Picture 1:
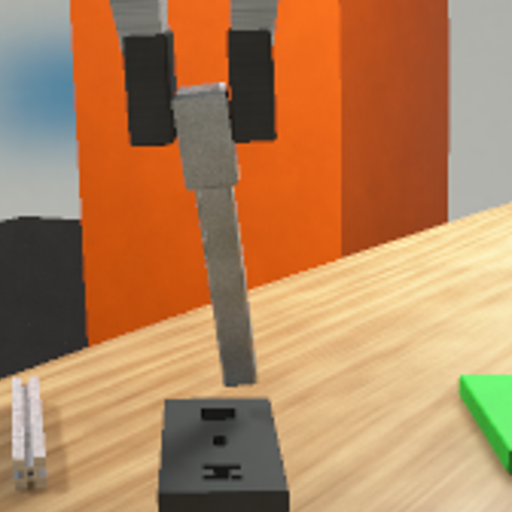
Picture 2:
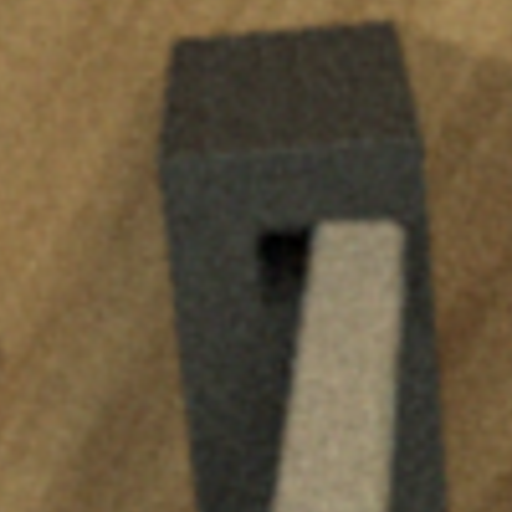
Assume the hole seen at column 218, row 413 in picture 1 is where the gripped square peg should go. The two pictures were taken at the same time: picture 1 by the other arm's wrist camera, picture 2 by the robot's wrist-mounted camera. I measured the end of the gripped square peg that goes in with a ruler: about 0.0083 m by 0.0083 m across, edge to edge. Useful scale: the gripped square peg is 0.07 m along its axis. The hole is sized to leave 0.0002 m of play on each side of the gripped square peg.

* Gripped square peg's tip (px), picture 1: [240, 378]
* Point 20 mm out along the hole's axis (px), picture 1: [216, 332]
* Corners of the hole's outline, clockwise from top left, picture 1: [200, 408], [235, 407], [237, 419], [200, 420]
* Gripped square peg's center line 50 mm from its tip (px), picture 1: [212, 176]
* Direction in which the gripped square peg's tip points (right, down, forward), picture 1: [0.17, 0.86, 0.48]
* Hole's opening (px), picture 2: [301, 266]
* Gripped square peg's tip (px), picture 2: [358, 260]
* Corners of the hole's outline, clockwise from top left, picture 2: [254, 230], [340, 223], [347, 302], [261, 309]
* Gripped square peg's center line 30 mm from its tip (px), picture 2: [338, 449]
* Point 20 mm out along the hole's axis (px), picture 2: [306, 355]
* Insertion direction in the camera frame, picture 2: [0.01, -0.32, 0.95]
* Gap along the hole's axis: 7.6 mm
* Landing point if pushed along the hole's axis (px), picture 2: [354, 229]
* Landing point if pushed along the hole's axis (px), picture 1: [241, 408]

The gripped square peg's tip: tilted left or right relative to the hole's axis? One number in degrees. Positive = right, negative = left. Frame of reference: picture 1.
6

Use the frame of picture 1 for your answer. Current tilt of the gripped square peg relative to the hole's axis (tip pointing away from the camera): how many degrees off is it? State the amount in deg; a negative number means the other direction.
7

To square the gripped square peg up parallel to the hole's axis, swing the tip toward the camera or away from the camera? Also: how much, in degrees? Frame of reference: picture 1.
Toward, 7°

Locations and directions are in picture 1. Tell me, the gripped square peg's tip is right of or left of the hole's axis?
Right

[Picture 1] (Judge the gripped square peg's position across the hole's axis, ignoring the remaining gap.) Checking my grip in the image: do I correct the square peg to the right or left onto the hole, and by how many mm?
Left, 5.5 mm

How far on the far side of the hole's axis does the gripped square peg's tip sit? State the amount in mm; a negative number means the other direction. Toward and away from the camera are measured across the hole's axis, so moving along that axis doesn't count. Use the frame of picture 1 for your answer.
3.7

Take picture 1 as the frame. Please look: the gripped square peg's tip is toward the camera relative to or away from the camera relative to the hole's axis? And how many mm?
Away, 3.7 mm
